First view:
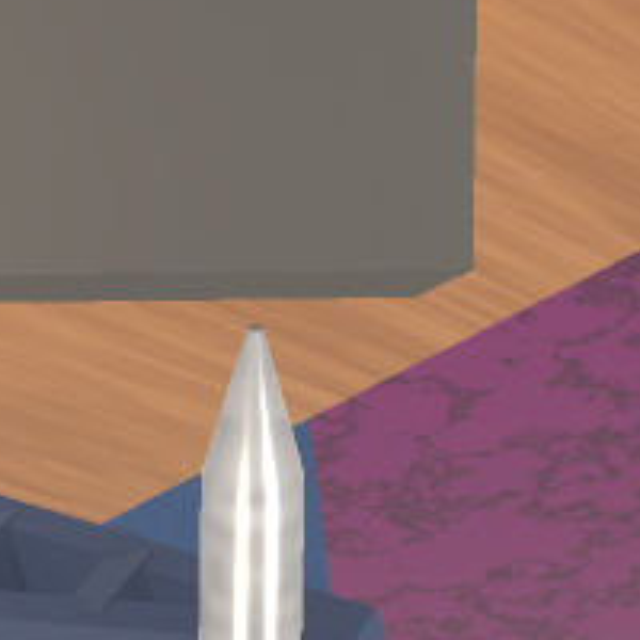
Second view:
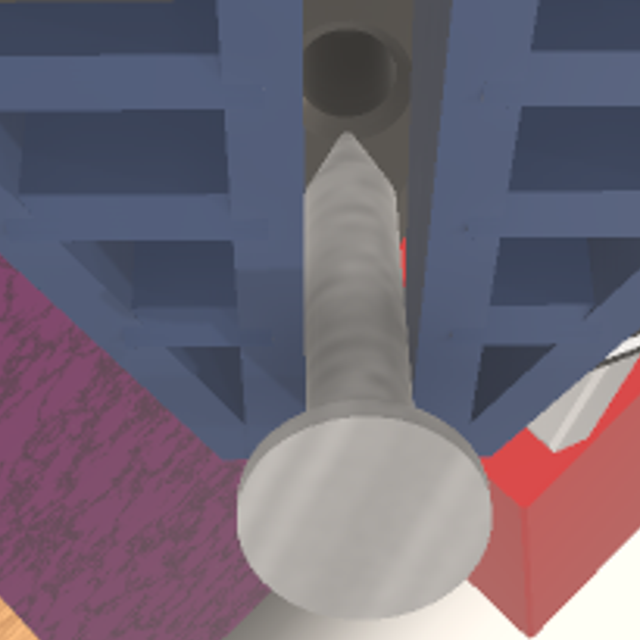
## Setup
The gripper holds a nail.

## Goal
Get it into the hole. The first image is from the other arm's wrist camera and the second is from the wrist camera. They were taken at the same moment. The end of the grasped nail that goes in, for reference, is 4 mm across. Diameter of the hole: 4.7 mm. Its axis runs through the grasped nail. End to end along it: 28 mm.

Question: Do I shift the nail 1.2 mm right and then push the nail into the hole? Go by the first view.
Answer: No. That move goes the wrong way. Shift the nail 1.2 mm left. Then slide it straight in.
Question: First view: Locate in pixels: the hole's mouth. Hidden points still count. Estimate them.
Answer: (224, 247)
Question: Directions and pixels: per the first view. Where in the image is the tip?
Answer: (255, 328)
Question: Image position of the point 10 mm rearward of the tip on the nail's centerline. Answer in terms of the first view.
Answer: (251, 570)
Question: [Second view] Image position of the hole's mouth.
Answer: (346, 81)
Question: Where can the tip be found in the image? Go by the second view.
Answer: (346, 137)
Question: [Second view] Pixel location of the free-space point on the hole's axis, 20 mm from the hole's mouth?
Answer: (354, 321)
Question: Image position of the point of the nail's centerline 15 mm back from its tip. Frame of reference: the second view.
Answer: (355, 315)
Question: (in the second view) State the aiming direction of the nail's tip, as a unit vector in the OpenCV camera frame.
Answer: [0.00, -0.48, 0.88]
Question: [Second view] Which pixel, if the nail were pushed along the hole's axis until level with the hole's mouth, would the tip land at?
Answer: (345, 106)
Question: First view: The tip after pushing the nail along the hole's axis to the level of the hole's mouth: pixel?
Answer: (255, 252)
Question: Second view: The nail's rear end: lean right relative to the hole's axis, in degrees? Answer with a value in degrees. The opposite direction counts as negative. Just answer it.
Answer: 0
